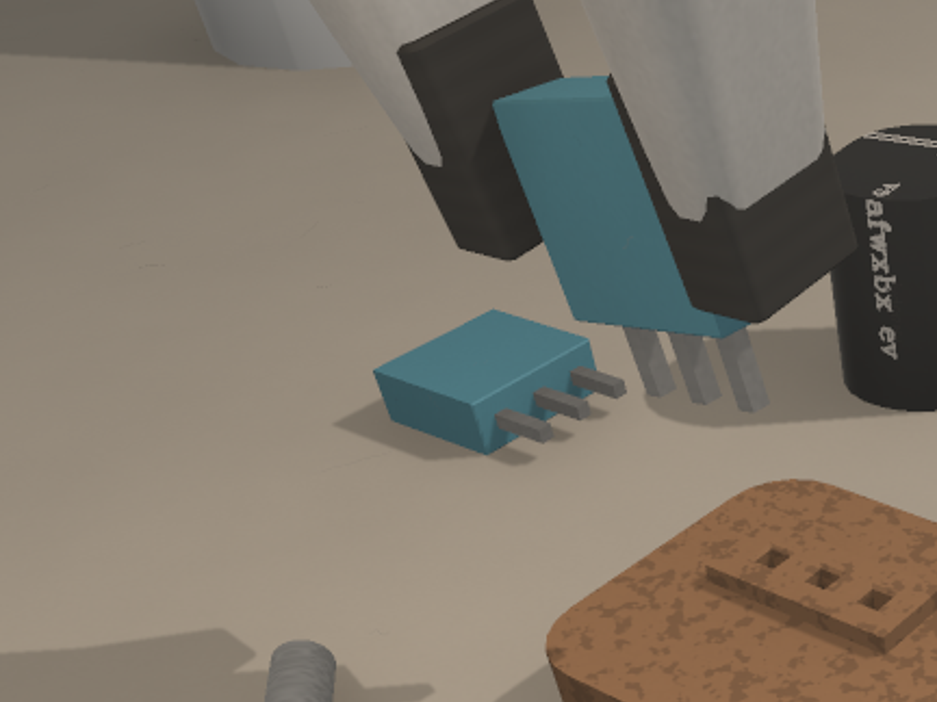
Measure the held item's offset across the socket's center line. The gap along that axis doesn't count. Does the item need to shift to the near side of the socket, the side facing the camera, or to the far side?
near
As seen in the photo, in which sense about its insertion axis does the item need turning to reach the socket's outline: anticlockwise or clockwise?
anticlockwise
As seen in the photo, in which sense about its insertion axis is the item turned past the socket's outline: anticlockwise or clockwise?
clockwise
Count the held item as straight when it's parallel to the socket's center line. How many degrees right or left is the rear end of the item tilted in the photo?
8° left.
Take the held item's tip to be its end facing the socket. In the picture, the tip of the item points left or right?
right
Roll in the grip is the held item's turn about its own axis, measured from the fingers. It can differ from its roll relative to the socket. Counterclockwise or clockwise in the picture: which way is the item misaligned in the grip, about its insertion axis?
clockwise
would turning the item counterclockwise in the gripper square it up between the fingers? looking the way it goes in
yes
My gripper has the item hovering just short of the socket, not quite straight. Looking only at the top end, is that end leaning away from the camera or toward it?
Away from the camera.
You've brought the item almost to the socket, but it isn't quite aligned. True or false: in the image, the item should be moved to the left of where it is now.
False
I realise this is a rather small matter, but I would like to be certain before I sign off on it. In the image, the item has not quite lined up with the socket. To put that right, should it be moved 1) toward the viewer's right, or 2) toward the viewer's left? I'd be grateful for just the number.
1
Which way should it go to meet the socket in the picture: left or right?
Right
